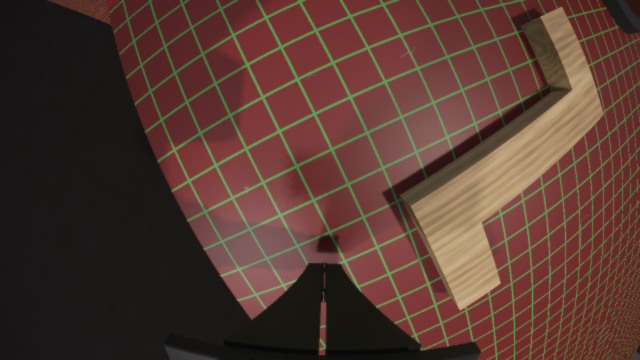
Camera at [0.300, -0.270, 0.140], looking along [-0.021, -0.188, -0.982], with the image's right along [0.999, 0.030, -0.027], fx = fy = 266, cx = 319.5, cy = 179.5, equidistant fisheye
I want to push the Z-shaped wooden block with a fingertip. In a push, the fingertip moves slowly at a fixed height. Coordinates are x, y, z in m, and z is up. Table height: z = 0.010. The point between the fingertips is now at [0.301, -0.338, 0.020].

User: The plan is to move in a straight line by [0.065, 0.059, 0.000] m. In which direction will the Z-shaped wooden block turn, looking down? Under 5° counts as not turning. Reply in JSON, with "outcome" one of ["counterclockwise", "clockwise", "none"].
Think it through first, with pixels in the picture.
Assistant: The push goes from [324, 266] to [459, 156].
In the picture, it goes mostly right.
The center of mass is at [525, 148].
The push's line passes above the center of mass.
Pushing right, above the center of mass, turns it clockwise.
Answer: {"outcome": "clockwise"}
